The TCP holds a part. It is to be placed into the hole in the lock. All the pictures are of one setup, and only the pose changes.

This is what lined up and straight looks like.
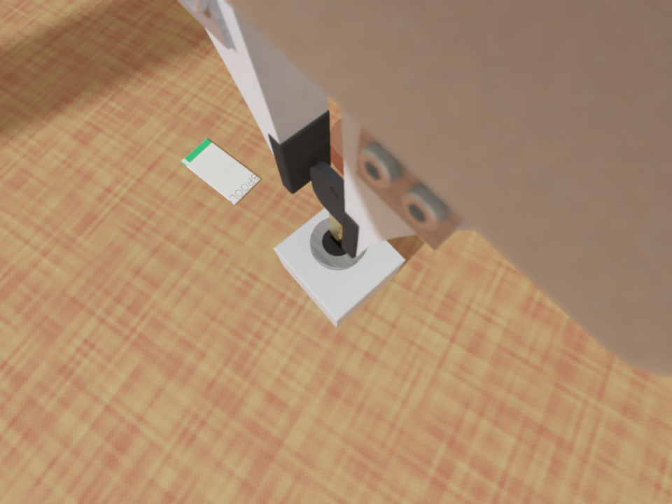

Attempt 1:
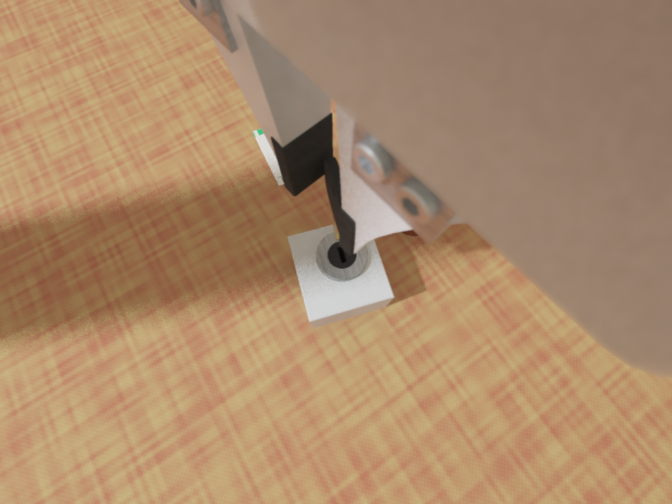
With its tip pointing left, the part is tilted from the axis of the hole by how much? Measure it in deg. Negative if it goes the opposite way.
0

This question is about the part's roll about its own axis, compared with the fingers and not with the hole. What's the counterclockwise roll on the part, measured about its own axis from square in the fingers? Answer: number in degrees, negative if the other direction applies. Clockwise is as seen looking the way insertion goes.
-26

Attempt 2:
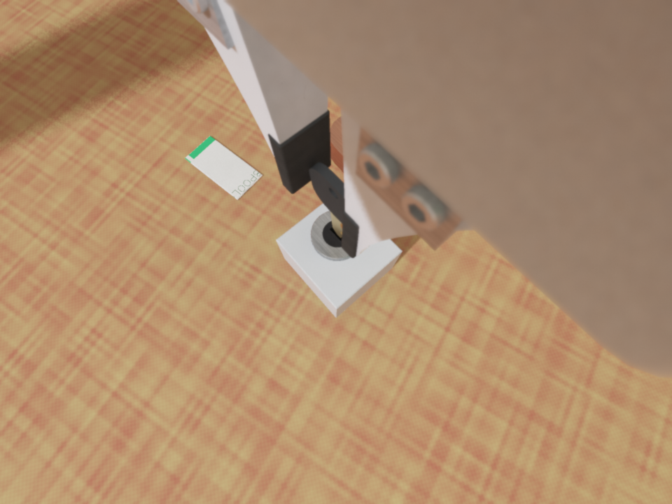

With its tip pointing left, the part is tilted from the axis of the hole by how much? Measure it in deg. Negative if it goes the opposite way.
-3

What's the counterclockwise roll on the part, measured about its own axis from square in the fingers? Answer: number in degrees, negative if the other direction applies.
0

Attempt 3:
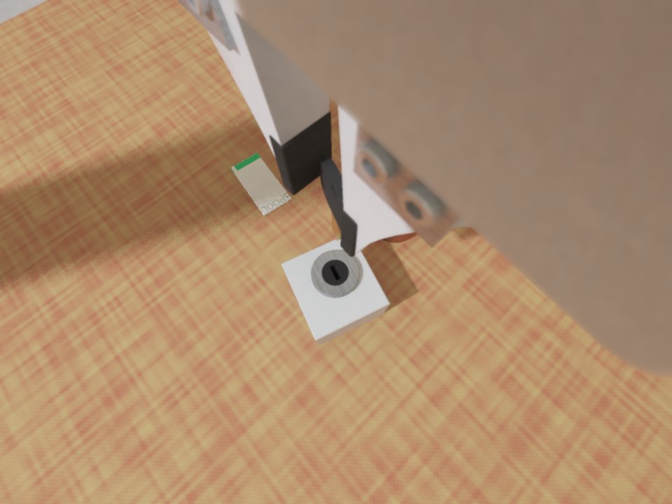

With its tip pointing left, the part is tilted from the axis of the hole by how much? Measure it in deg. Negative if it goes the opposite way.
1

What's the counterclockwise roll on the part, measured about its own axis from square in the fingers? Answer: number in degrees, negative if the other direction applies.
-18

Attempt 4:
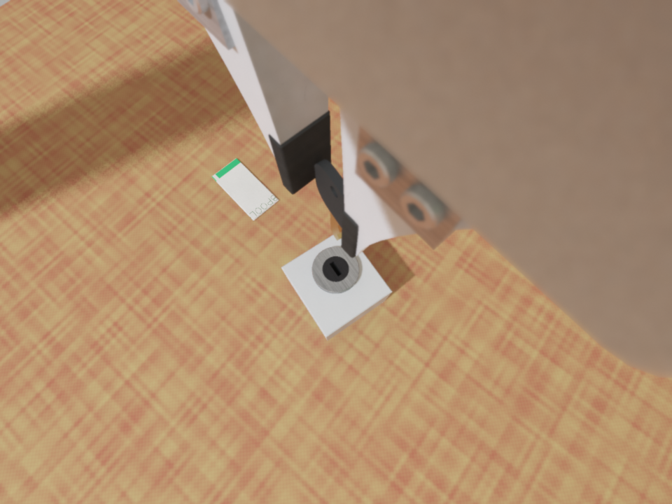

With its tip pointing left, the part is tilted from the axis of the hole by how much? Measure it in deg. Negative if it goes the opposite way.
0

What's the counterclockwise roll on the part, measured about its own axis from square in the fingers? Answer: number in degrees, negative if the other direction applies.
-9

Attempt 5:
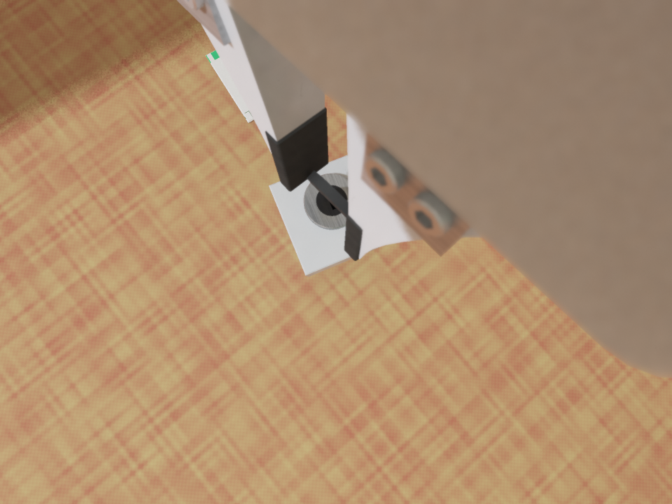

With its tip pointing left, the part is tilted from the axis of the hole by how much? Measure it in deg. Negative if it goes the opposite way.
3

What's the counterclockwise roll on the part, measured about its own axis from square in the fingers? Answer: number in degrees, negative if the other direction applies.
2

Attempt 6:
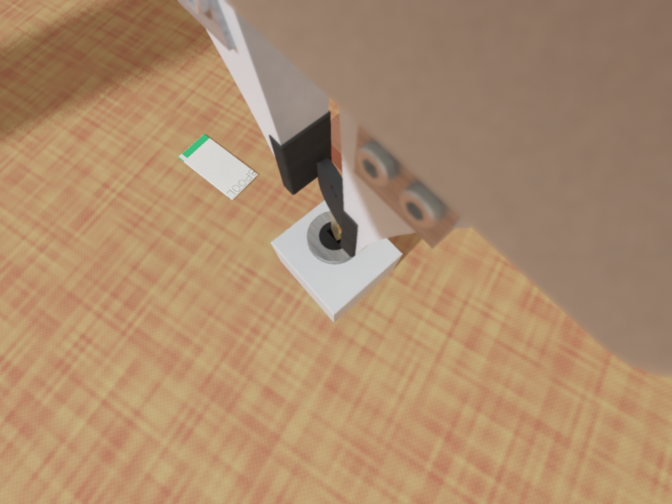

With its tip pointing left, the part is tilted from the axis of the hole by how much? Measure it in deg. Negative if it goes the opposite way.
0

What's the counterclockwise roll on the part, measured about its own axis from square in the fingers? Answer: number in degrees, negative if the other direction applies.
-13

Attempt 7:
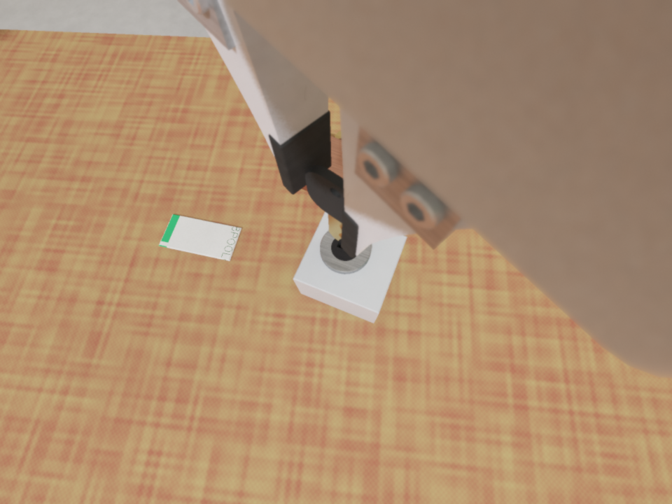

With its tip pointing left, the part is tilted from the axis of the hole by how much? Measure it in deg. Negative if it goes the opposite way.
2

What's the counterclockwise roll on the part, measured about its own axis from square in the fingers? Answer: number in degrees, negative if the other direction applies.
12
